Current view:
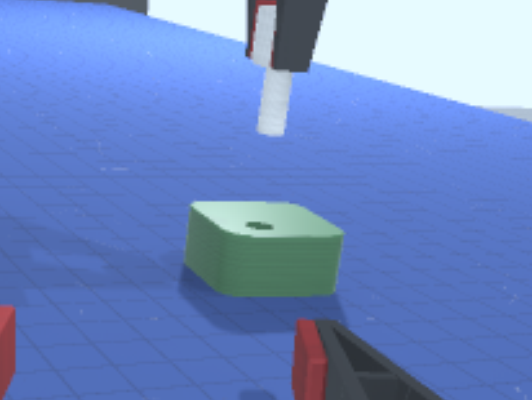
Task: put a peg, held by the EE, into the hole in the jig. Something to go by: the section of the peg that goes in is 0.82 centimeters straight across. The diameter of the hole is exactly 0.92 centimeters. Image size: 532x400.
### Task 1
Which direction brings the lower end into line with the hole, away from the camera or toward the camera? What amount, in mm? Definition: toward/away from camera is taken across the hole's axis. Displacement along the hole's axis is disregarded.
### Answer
Hard to tell from this view: somewhere between 8.0 mm toward and 6.0 mm away. A closer look or another angle would help.
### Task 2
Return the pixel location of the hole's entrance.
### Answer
(259, 225)
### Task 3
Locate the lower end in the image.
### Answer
(270, 132)
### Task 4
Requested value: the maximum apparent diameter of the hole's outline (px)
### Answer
29 px
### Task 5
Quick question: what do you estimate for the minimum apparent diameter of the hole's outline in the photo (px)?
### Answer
7 px
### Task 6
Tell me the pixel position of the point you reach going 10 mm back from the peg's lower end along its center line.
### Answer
(275, 99)
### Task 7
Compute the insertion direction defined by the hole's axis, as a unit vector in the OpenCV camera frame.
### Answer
[-0.09, 0.93, 0.36]
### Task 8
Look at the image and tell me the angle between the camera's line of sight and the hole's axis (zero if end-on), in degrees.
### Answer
76°
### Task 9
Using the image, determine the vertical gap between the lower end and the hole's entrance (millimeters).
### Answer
29.6 mm
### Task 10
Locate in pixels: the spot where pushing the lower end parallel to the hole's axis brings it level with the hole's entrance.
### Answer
(257, 226)
